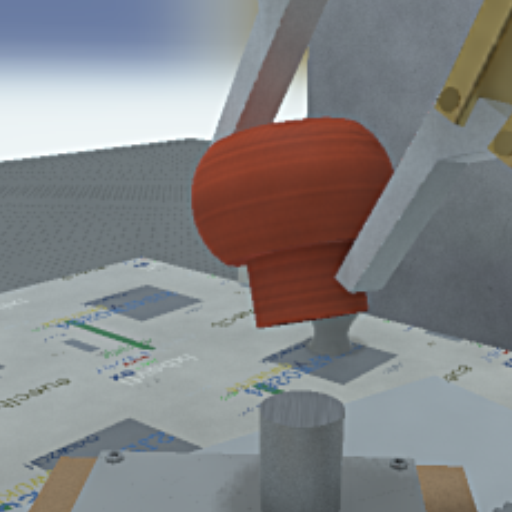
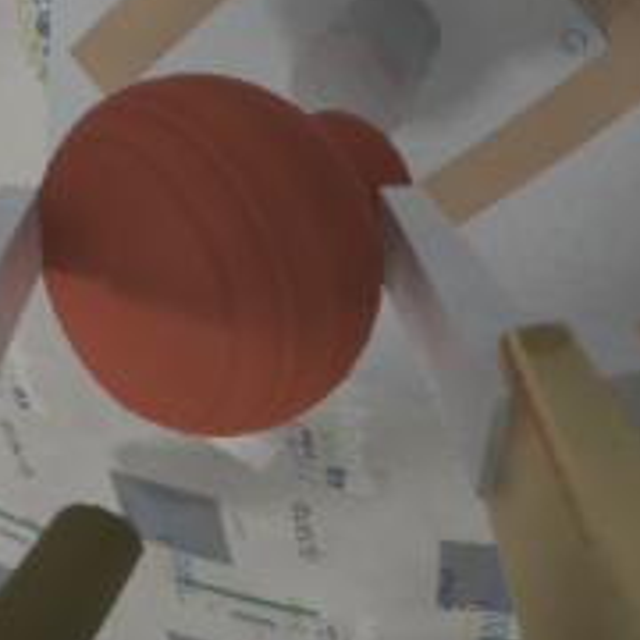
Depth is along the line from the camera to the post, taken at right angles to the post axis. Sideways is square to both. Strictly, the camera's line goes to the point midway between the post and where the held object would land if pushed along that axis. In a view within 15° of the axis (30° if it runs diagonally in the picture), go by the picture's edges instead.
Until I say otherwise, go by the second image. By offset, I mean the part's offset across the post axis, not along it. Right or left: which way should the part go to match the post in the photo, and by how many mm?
Left, 9.0 mm
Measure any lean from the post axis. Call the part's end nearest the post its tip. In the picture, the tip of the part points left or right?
right
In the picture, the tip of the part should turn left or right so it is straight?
left
